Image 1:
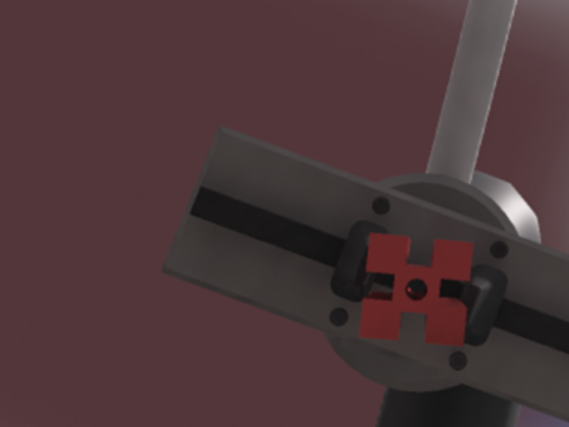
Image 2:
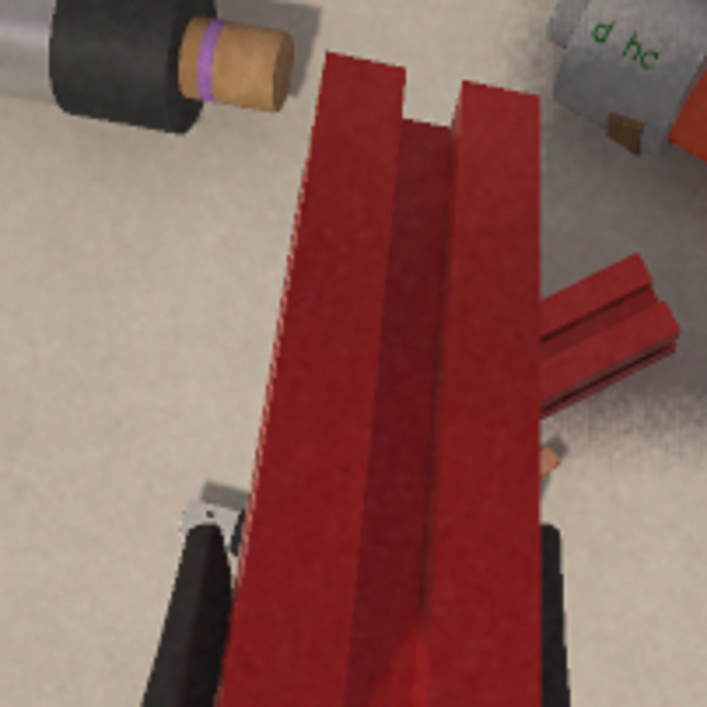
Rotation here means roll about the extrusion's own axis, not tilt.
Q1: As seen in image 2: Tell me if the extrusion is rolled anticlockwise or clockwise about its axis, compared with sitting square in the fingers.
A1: clockwise
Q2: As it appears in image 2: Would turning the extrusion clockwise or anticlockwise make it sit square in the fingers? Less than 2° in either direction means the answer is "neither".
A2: anticlockwise
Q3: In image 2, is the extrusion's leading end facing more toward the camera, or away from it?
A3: away
